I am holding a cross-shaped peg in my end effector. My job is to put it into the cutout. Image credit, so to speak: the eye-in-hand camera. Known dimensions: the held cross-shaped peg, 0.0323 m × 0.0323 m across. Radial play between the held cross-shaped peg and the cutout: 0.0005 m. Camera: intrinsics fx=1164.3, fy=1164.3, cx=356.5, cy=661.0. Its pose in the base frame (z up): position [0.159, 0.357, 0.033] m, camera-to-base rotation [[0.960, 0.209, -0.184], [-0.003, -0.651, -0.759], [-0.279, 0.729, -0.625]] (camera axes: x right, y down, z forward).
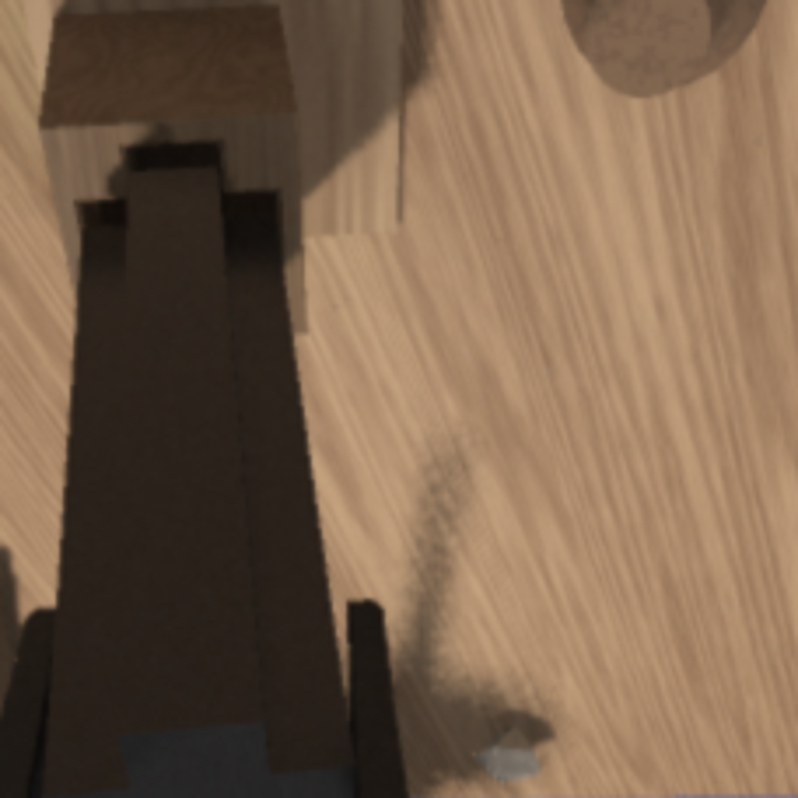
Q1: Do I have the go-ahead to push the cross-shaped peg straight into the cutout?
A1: Yes. It's lined up and straight, so guide it straight in.
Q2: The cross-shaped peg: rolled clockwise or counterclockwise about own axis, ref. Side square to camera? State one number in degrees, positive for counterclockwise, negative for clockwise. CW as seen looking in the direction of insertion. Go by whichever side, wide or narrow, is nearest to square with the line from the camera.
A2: +4
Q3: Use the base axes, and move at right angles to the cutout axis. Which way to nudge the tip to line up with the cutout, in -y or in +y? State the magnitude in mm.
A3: 0.4 mm -y
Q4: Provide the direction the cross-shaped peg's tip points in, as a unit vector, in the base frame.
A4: [-0.39, 0.00, -0.92]
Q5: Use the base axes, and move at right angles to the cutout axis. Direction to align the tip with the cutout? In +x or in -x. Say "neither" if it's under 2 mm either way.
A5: neither
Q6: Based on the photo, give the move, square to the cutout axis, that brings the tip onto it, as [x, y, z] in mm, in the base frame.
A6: [0.0, -0.4, 0.0]
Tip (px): (184, 260)
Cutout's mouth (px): (184, 240)
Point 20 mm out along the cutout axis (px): (186, 303)
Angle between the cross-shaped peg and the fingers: 5 degrees
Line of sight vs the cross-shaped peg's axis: 30 degrees
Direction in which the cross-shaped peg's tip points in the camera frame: [-0.12, -0.75, 0.65]
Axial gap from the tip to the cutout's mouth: 7.4 mm
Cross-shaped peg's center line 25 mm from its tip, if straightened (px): (186, 344)
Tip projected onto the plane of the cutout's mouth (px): (183, 238)
